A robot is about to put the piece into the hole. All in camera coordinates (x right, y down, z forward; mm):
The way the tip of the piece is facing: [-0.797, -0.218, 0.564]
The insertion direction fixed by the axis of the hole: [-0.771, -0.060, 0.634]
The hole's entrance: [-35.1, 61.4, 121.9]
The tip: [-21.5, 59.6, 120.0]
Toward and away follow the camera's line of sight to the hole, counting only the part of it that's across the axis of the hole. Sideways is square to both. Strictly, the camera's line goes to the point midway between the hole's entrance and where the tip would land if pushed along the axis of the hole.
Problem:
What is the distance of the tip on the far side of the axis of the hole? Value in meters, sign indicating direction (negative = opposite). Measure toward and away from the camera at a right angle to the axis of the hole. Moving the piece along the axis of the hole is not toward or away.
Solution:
0.004
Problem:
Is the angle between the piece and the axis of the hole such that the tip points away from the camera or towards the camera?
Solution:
Towards
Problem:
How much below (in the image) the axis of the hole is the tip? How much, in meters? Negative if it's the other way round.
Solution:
-0.007
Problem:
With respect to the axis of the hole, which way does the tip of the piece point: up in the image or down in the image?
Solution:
Up
